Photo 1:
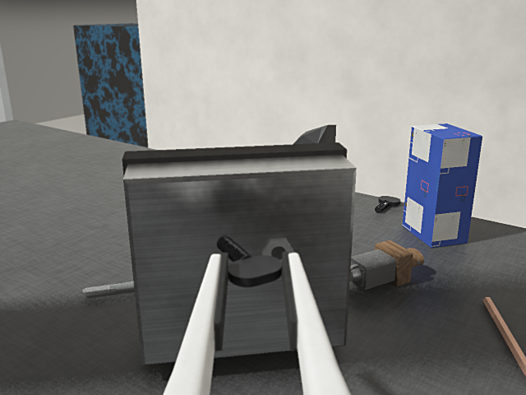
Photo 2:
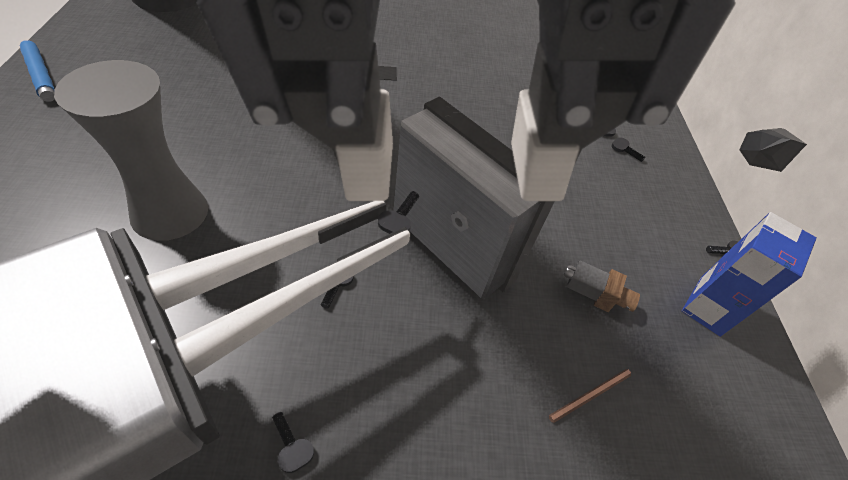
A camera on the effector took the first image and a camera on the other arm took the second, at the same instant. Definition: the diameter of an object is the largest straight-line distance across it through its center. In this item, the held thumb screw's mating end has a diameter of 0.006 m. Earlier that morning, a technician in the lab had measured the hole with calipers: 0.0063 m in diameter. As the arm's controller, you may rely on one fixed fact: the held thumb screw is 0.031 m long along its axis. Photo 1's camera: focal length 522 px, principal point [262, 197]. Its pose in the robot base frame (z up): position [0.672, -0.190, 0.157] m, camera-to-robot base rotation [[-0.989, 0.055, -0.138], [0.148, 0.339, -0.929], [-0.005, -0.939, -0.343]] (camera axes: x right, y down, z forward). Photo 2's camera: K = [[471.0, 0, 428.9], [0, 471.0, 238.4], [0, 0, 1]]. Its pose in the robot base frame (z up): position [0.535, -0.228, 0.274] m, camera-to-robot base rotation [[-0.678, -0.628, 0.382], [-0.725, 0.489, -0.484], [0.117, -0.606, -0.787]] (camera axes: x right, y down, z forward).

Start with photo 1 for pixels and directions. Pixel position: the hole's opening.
[278, 253]
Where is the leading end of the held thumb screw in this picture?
[223, 242]
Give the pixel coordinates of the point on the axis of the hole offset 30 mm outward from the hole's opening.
[293, 289]
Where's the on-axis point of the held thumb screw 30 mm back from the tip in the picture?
[263, 277]
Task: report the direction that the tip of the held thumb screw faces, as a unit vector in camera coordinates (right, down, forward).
[-0.49, -0.31, 0.81]
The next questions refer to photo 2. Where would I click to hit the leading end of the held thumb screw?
[414, 194]
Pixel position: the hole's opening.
[458, 222]
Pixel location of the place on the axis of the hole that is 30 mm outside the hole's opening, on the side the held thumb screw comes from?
[421, 247]
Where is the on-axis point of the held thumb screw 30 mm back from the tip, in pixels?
[389, 230]
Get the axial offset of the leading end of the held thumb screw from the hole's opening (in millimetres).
15.6 mm
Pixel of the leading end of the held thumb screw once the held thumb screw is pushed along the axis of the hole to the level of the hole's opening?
[434, 183]
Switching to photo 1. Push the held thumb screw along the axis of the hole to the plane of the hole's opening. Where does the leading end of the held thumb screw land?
[220, 226]
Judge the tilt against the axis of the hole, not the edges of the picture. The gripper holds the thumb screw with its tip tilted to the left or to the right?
The tip is tilted to the left.
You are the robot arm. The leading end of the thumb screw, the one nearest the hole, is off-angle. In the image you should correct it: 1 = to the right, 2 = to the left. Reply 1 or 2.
1
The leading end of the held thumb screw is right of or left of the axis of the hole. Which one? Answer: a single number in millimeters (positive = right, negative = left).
-19.3
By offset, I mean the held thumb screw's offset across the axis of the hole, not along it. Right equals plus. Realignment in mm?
19.3 mm
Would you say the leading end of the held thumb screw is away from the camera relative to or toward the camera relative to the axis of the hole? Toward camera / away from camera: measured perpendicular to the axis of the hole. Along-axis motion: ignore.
toward
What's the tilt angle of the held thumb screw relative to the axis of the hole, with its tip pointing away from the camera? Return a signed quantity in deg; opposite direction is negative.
-6
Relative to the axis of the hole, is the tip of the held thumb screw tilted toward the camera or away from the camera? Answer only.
toward
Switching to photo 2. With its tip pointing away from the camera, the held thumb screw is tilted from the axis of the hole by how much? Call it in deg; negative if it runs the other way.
9
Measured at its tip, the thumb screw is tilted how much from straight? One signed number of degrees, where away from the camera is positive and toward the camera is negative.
+9°
